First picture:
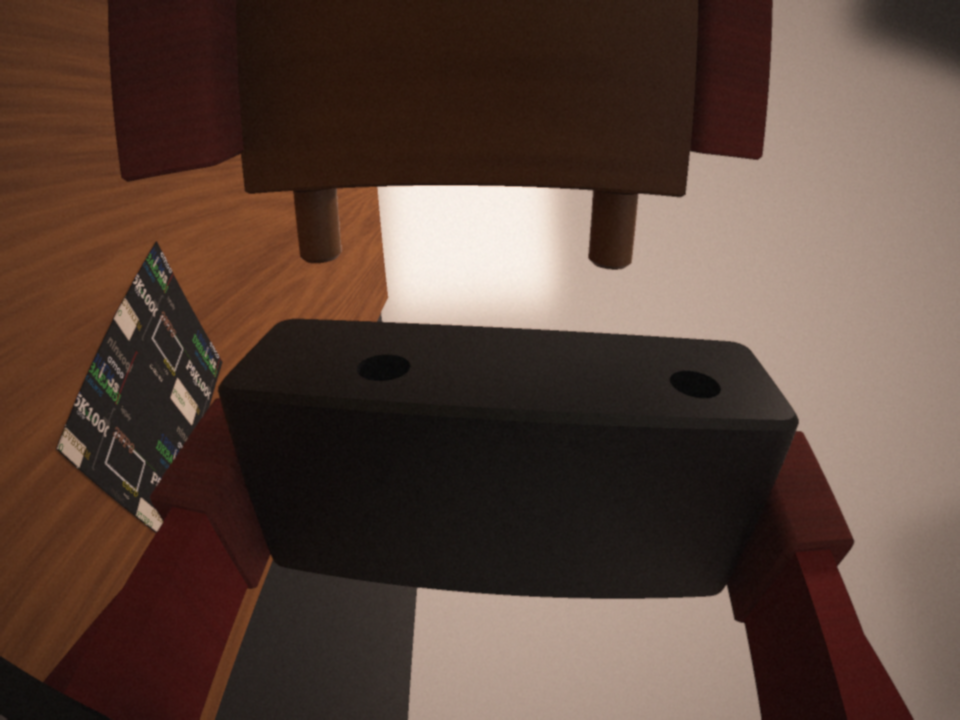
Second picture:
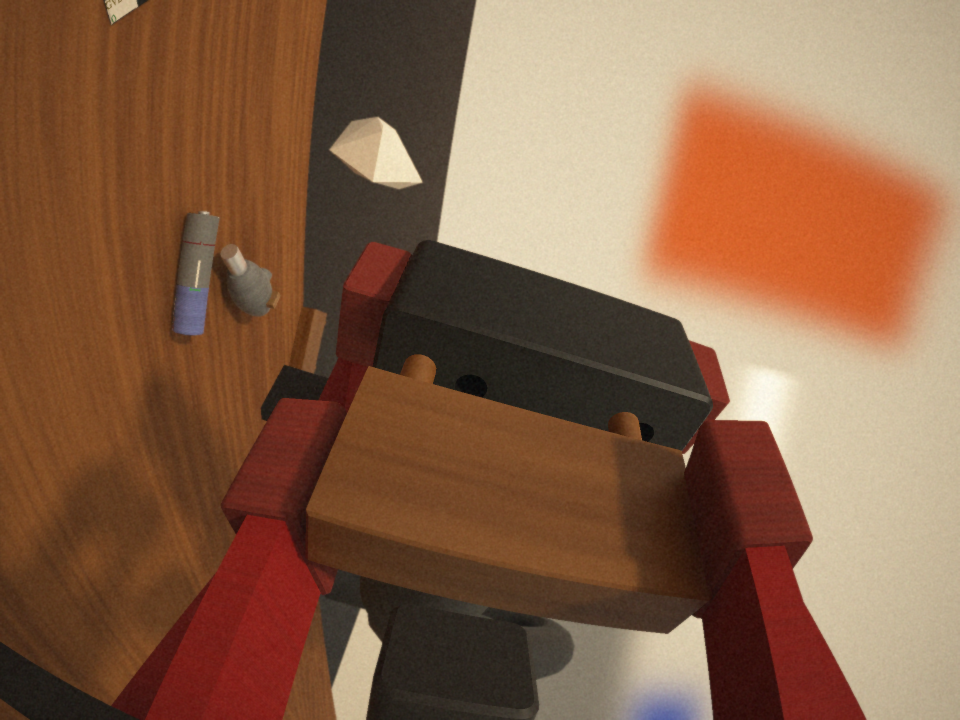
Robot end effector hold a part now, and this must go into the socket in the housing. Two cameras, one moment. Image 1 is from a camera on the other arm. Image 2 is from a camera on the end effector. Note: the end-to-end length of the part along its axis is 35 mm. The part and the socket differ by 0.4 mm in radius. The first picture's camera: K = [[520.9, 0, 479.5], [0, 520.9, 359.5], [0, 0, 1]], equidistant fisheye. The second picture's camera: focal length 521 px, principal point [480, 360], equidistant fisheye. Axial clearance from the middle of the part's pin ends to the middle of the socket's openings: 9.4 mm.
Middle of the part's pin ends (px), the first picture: [461, 258]
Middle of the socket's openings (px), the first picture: [541, 376]
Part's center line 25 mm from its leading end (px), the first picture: [460, 35]
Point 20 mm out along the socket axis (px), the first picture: [554, 183]
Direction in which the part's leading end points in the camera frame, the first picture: [0.00, 0.88, 0.48]
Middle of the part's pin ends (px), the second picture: [525, 394]
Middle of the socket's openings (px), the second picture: [558, 412]
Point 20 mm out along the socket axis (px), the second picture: [560, 495]
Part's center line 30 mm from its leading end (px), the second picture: [514, 557]
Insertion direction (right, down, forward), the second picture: [0.10, -0.59, 0.81]
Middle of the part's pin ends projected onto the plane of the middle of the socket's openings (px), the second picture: [526, 359]
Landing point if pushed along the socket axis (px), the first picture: [461, 333]

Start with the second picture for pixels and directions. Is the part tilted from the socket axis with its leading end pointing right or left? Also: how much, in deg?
Right, 1 deg

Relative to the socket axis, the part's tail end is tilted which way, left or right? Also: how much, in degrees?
Left, 1 deg

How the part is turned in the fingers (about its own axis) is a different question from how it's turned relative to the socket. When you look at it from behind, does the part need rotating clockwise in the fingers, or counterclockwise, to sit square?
counterclockwise

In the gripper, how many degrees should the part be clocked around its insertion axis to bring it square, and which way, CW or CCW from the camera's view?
16° CCW

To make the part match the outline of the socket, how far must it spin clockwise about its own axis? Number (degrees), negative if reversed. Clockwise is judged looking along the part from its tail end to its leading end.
1

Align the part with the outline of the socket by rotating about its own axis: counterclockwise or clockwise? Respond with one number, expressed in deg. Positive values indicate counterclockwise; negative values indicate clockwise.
-1

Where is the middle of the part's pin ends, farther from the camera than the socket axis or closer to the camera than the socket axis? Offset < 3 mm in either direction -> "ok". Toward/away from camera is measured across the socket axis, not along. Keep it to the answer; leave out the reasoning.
Closer

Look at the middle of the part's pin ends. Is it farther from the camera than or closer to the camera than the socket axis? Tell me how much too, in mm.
Closer, 12.0 mm
